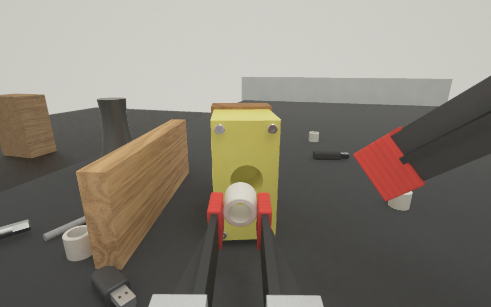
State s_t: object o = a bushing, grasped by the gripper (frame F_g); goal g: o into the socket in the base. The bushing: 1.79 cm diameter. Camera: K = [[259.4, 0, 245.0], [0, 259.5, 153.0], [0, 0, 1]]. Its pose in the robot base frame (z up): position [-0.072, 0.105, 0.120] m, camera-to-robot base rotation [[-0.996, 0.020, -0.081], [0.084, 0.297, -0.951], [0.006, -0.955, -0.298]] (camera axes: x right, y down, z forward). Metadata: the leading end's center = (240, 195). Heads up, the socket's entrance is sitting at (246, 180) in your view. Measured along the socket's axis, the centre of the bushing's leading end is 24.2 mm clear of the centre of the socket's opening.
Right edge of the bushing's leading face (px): (256, 194)
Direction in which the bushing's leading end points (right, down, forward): [0.00, -0.39, 0.92]
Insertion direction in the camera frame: [-0.07, -0.30, 0.95]
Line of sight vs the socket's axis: 23.7°
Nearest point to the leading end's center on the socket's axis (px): (249, 197)
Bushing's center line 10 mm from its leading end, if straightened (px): (241, 204)
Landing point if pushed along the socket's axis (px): (238, 179)

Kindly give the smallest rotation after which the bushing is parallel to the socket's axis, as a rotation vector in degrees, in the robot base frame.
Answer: [6, 0, 4]

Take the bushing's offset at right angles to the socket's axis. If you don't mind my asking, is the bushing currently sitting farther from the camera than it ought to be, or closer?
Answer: closer

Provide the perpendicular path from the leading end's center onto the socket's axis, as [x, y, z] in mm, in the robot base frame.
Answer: [-5.3, 0.1, -1.2]

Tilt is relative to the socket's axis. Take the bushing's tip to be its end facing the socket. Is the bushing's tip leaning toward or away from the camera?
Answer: It's leaning toward the camera.

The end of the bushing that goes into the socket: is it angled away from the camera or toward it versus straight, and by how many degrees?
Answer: Toward the camera, 5.1°

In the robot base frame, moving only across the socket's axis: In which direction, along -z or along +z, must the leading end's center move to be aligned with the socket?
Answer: -z

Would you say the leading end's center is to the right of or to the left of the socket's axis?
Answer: Left

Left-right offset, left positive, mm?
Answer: 5 mm

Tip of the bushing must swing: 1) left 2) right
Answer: 1

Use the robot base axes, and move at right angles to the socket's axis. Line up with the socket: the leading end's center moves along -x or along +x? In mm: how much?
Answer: 5 mm -x
